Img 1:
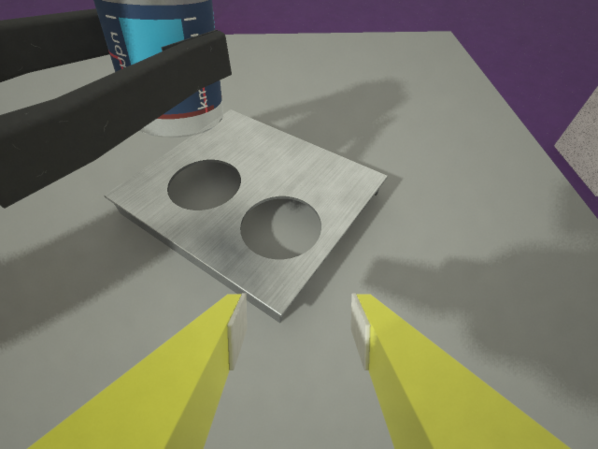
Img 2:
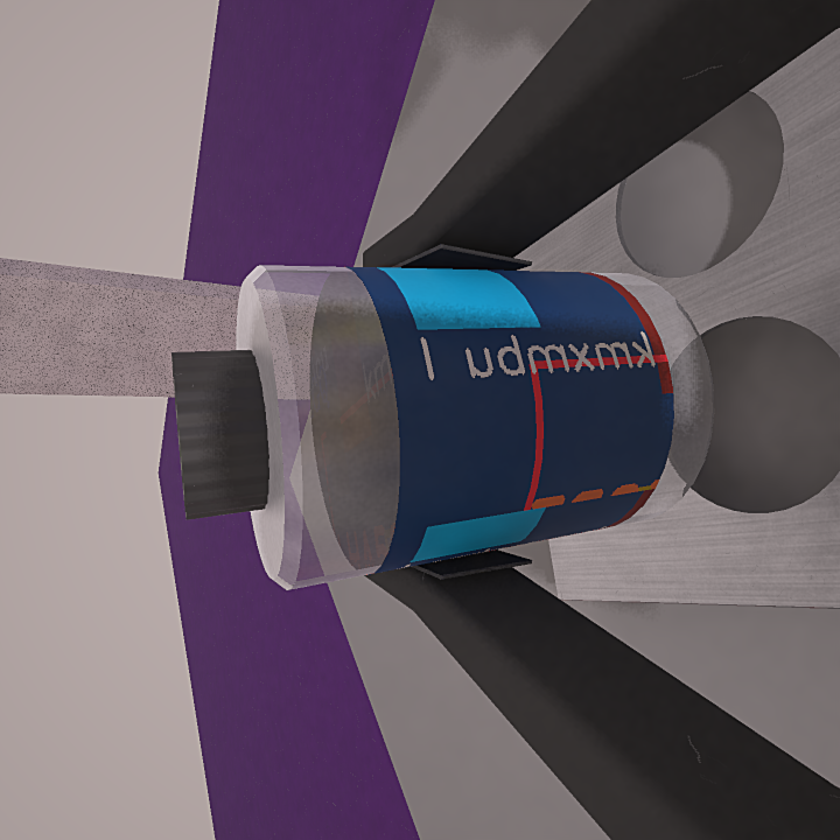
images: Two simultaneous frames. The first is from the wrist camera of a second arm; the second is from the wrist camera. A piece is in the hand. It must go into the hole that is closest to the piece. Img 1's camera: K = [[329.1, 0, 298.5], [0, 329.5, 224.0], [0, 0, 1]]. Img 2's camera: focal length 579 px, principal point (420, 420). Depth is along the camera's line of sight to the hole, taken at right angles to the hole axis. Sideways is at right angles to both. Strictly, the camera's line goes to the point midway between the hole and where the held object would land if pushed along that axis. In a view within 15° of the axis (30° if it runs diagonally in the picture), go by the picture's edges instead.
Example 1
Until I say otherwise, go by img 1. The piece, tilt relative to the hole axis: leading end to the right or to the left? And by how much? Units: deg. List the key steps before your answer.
Leading end at (178, 118)
50 mm back along its center line: (160, 23)
If it were straight, that would be at (149, 28)
The difference has a component of 11.9 px to the right
At about 2.09 px/mm, that's 11.9 / 2.09 = 5.7 mm
Its tail end leans asin(5.7 / 50) = 7° that way, so its leading end points to the left
So: 7 deg left
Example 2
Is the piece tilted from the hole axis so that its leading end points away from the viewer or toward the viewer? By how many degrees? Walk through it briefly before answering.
If it were straight, the piece would be seen about 59° from end-on
It's seen about 66° from end-on
Its tail end leans 66 - 59 = 7° away from the viewer, so its leading end points toward the viewer
So: 7 deg toward
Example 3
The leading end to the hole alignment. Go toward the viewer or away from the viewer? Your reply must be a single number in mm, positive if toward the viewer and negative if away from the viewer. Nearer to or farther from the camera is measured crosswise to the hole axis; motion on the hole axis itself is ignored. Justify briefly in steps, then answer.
Img 1: leading end at (178, 118), hole at (204, 183)
Img 2: leading end at (616, 398), hole at (743, 415)
Let g be the gap along the axis, d the offset away from img 1's camera, and s the offset to the right in img 1
s ≈ -3.4 mm
In img 1 it looks 41.2 mm out along the axis: 0.75 g + 0.67 d + 0.01 s = 41.2
In img 2 it looks -3.4 mm across the axis (down is positive): 0.95 d - 0.32 s = -3.4
Solving: g = 59.2 mm, d = -4.7 mm
So: -4.7
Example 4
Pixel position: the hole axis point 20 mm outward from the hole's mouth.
(198, 162)
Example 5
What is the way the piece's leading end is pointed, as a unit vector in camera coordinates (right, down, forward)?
[-0.05, 0.75, 0.66]
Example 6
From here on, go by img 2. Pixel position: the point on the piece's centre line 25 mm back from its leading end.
(520, 406)
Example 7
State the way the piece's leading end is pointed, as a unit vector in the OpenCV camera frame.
[0.92, -0.08, 0.39]
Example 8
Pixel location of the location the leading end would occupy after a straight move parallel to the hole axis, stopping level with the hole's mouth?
(761, 402)
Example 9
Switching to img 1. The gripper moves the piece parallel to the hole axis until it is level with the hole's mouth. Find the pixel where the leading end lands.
(201, 188)
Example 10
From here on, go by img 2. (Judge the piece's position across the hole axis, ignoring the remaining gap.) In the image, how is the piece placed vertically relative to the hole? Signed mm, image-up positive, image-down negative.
+3.5 mm
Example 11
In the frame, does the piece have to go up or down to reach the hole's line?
It has to go down in the frame.
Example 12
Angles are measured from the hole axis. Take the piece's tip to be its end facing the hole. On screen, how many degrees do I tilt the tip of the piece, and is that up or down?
5°, down
